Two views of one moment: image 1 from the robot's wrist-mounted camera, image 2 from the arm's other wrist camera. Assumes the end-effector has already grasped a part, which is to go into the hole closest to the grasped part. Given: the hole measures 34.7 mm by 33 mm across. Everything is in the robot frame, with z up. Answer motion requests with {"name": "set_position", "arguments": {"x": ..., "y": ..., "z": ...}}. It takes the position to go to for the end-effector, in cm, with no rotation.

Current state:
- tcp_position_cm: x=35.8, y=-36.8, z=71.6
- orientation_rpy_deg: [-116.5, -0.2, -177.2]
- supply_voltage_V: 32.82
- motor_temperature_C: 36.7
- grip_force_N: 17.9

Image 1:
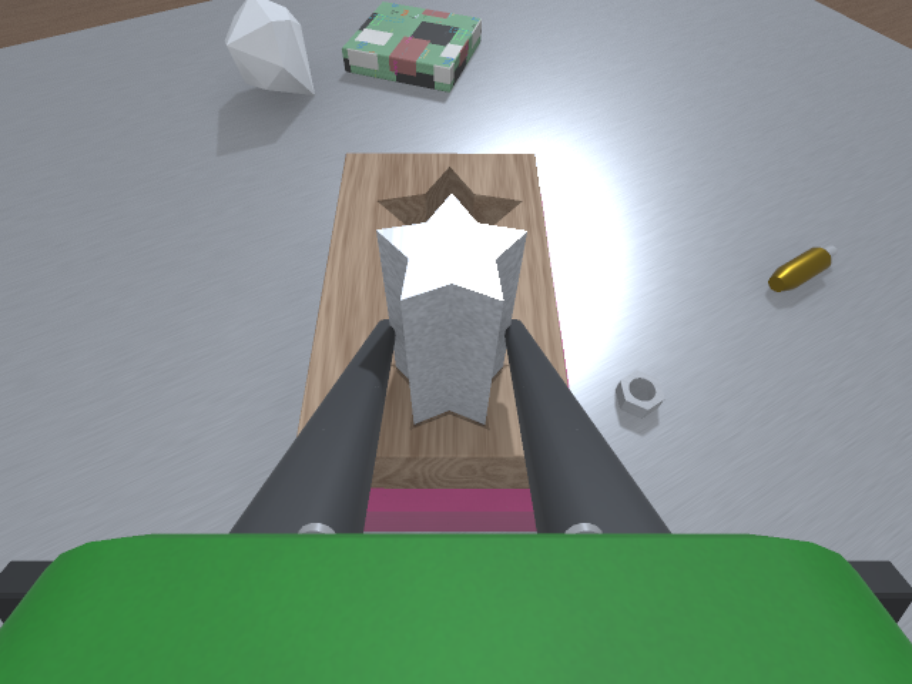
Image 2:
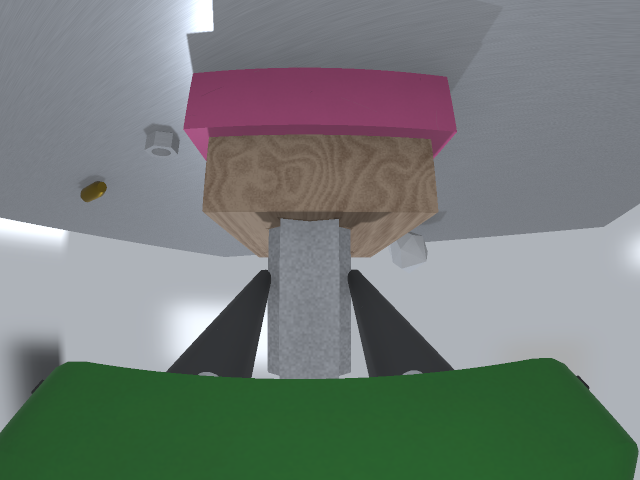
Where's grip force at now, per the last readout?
17.9 N
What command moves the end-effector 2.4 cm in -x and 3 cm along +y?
{"name": "set_position", "arguments": {"x": 33.4, "y": -33.8, "z": 71.6}}
